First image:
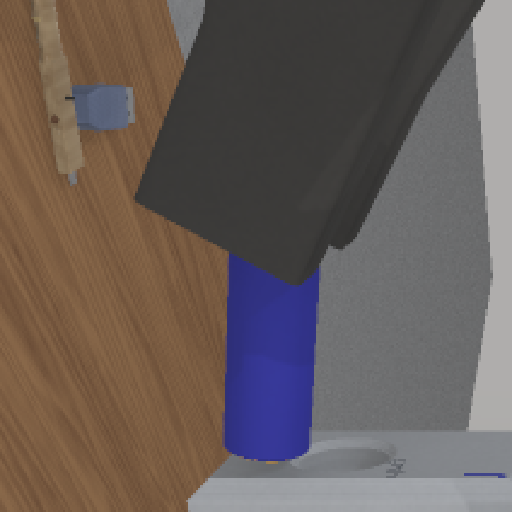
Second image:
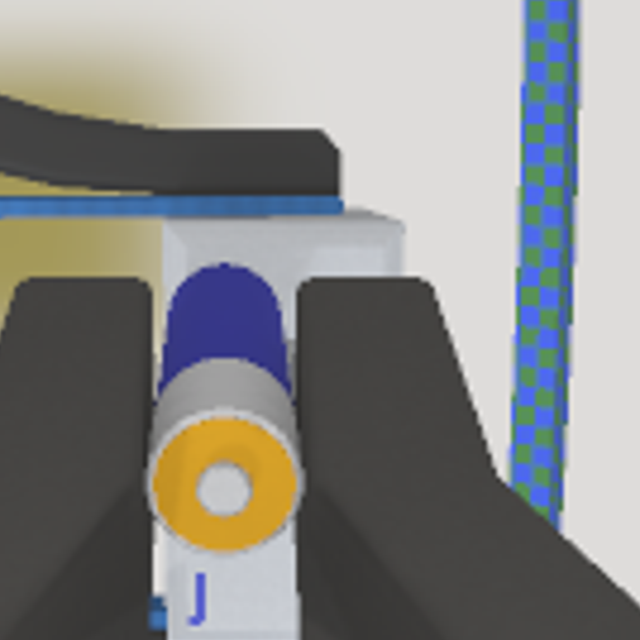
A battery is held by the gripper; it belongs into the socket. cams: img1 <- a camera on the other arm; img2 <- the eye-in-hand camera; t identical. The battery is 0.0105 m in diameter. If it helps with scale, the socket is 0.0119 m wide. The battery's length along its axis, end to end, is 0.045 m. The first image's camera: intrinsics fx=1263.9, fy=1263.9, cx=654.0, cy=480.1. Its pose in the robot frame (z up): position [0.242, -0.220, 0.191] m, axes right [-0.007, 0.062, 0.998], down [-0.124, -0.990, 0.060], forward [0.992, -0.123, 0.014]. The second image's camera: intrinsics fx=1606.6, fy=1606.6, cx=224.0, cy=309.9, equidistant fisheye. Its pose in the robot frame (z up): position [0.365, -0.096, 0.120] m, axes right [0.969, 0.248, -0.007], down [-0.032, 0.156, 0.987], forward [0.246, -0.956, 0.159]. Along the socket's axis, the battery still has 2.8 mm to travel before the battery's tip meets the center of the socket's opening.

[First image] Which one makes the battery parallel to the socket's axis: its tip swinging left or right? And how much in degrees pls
8° right

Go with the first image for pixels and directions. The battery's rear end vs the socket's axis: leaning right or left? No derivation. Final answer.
right

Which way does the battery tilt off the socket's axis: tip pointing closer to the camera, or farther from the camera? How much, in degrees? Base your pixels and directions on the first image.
4° farther

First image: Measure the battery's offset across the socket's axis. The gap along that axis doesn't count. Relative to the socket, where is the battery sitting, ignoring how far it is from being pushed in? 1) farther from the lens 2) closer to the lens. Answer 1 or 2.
2

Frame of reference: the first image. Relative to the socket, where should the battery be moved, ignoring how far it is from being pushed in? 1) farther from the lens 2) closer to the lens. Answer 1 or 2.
1
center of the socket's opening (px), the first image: [343, 454]
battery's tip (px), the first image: [266, 447]
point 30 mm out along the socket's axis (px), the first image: [323, 224]
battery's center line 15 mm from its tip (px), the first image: [271, 333]
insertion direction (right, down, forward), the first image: [0.00, 0.94, 0.35]
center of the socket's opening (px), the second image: [282, 400]
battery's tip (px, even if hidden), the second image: [224, 317]
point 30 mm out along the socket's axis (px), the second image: [304, 460]
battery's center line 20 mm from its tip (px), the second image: [224, 380]
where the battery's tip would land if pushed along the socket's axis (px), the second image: [223, 314]
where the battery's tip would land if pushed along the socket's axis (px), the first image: [269, 468]
